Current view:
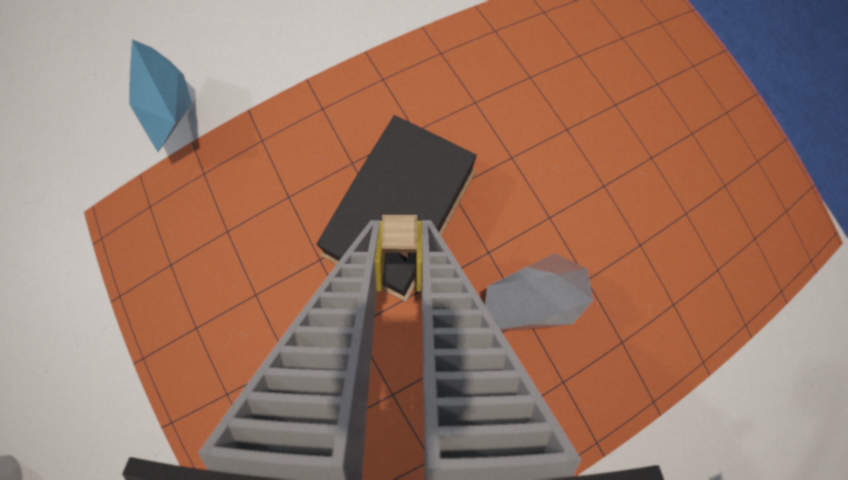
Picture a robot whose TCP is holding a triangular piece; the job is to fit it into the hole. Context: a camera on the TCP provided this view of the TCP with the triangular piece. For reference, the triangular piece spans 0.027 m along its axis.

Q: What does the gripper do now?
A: Roll the triangular piece 28° clockwise, as seen from its tail end. Move the triangular piece 1 mm right and 2 mm up in the image. Then slide it straight in.
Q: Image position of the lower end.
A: (401, 246)
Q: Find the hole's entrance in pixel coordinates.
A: (404, 247)
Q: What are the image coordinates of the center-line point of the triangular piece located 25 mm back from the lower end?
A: (399, 232)
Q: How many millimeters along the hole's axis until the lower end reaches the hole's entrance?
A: Unclear when looking along the axis: about 7 to 29 mm. A side view would settle it.
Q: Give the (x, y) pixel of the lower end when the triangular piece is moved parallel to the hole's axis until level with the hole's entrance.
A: (402, 251)
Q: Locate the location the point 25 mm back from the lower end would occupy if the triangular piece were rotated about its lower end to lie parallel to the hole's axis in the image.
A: (399, 232)
